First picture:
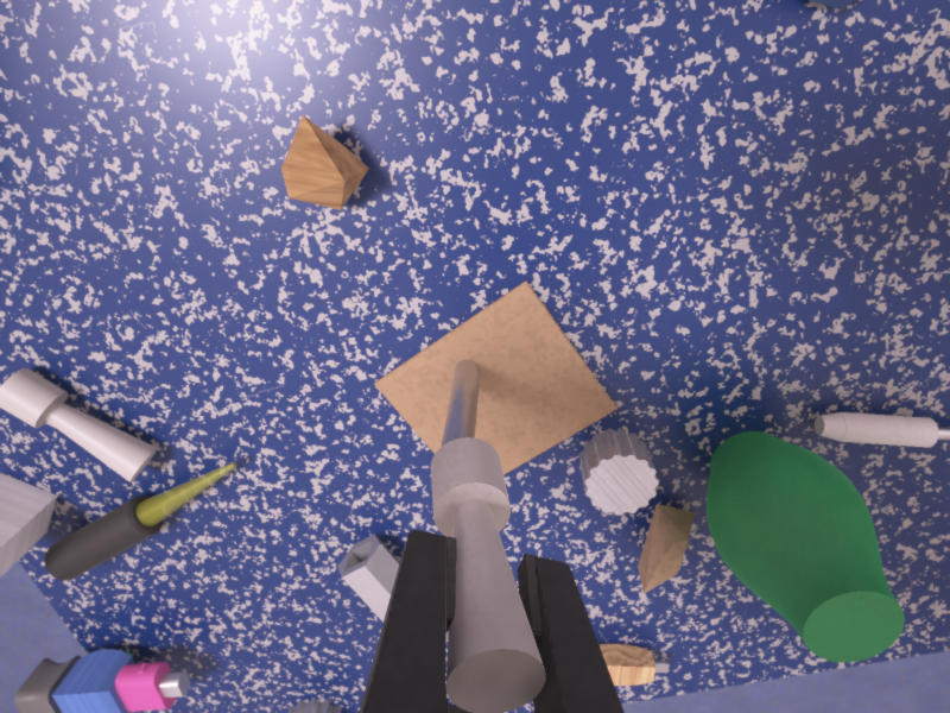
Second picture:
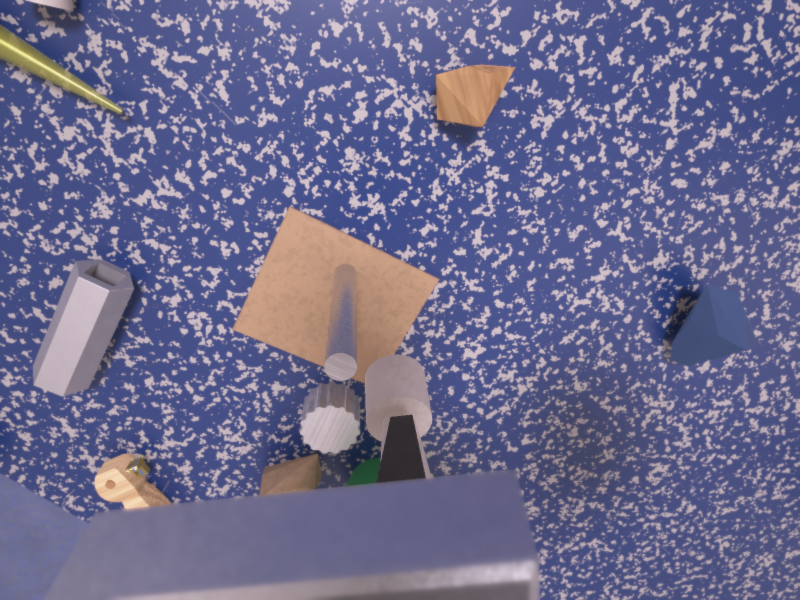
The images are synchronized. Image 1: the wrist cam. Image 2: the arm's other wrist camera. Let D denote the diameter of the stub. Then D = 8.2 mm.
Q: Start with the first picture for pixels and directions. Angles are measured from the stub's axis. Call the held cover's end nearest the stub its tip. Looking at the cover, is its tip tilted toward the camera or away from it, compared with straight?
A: toward
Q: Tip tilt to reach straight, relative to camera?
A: 2.9° away from the camera.
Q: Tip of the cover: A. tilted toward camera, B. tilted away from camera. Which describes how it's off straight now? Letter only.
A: A
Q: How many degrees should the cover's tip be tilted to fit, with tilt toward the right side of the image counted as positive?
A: 8.7°
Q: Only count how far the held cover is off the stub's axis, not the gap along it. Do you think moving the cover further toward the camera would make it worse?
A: Yes
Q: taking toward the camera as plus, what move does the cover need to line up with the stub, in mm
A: -13.0 mm
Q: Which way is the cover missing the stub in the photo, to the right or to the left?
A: It's missing it to the right.
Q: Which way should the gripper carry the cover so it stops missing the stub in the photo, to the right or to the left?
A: It should carry it to the left.
